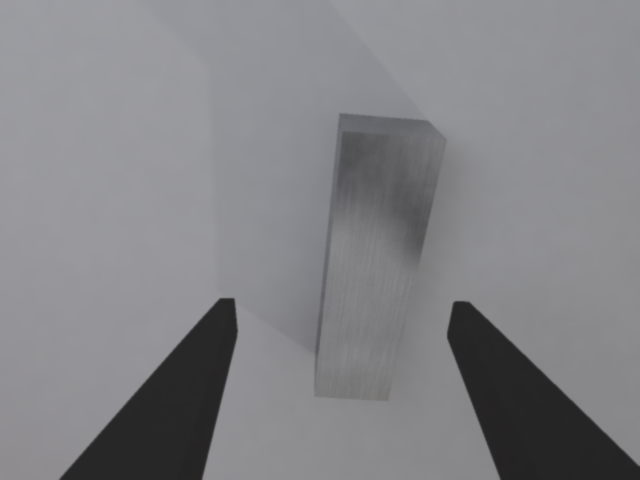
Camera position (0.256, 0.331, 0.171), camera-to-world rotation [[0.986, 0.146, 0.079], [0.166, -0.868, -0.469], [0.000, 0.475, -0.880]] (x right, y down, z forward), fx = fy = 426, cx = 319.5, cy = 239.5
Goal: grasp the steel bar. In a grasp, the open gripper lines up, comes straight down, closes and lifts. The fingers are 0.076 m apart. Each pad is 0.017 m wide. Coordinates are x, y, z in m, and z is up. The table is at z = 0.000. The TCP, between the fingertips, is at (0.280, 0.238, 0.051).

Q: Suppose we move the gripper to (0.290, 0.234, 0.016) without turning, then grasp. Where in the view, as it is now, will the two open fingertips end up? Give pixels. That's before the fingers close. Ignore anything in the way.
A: (272, 273) and (447, 275)

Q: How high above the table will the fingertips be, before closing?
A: 0.016 m

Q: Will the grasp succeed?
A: Yes

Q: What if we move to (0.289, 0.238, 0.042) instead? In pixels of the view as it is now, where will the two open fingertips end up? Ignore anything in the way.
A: (262, 303) and (464, 305)

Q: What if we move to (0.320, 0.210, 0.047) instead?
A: (332, 374) and (520, 377)

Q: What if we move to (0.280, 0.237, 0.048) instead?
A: (237, 312) and (446, 314)

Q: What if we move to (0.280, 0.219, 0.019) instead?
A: (245, 302) and (417, 304)

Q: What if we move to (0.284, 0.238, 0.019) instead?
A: (257, 268) and (437, 271)

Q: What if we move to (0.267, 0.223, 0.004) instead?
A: (223, 271) and (386, 274)

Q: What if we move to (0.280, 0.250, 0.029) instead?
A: (248, 255) and (444, 258)
